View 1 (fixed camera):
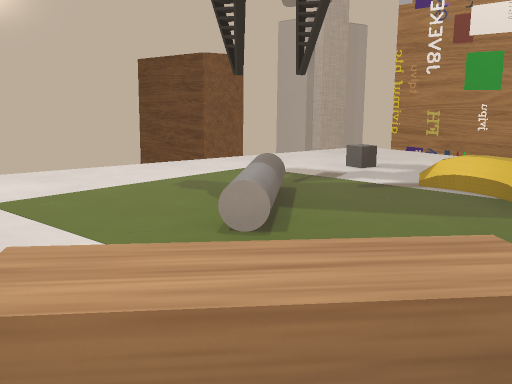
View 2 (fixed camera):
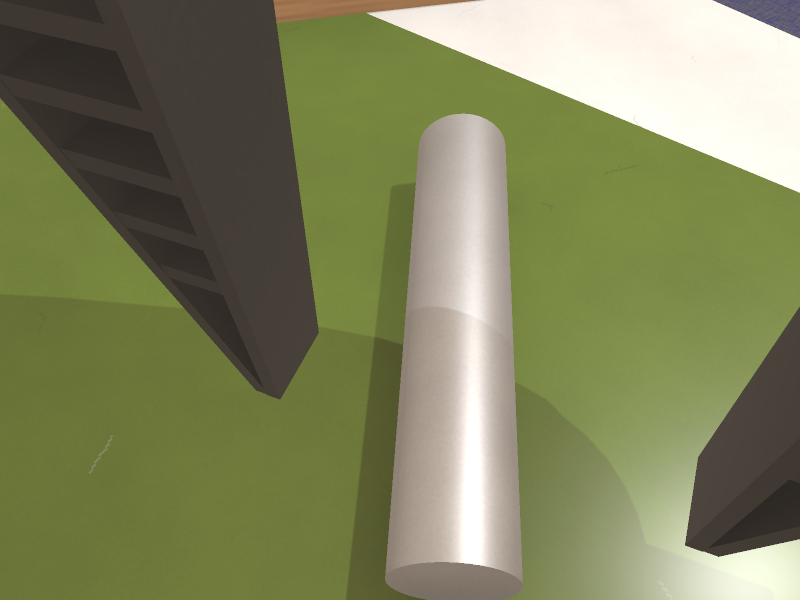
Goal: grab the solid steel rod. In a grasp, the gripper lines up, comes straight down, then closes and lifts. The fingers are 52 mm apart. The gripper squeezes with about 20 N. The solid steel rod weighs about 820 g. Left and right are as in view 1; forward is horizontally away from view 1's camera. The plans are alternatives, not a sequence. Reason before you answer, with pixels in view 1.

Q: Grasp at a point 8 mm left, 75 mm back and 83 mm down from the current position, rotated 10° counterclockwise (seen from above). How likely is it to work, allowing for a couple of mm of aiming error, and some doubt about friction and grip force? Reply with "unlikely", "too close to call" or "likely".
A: Open fingertips: [223, 188] and [293, 192]
Their height above the table: 11 mm
Way in: clear.
The fingers overlap it by 19 mm from their tips.
Width at the pads: 31 mm
Once gripped, the pads press on it about 10° from head-on.
Weight: about 820 g
Center of mass: [258, 185], 1 mm horizontally from the middle of where it's gripped
The pads can hold that.
Answer: likely

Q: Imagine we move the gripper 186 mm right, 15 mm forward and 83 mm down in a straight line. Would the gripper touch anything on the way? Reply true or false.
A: Path of the gripper's tip: [268, 75] to [477, 174]
Height above the table: 94 mm to 11 mm
After 160 mm, a finger hits the banana at [470, 156].
Answer: true
